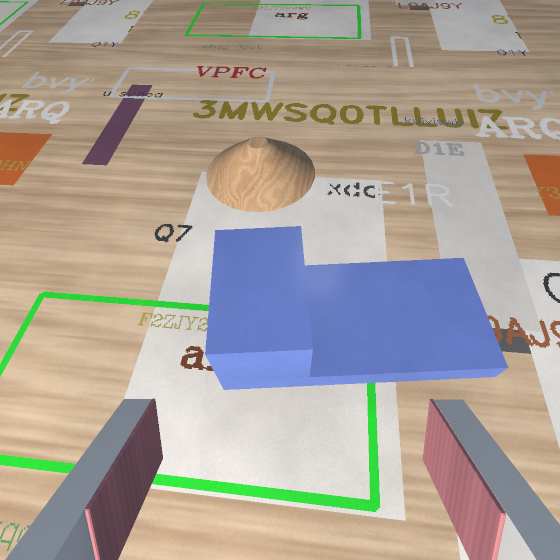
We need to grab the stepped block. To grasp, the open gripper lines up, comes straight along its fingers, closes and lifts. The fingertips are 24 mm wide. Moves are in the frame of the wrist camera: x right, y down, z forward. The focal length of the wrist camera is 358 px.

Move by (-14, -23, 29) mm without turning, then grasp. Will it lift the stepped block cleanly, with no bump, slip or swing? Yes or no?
Yes
